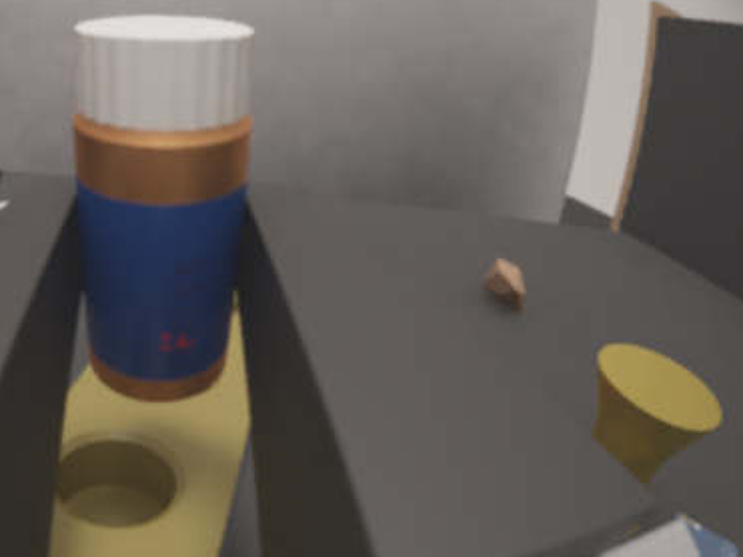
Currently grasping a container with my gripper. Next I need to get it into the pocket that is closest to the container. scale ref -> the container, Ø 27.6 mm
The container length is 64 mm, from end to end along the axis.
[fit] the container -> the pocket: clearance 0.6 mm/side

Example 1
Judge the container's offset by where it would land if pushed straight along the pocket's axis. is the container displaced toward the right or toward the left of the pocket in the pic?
toward the right

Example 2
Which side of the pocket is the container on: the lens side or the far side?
the far side

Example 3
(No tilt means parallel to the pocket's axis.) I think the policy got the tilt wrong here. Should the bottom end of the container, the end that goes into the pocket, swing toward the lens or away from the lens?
toward

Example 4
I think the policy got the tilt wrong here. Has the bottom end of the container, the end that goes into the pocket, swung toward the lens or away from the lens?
away

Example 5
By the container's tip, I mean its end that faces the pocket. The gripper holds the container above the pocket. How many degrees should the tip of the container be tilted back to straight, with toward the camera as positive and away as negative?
+10°

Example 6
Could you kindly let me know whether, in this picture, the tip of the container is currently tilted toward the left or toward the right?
The tip is tilted toward the right.
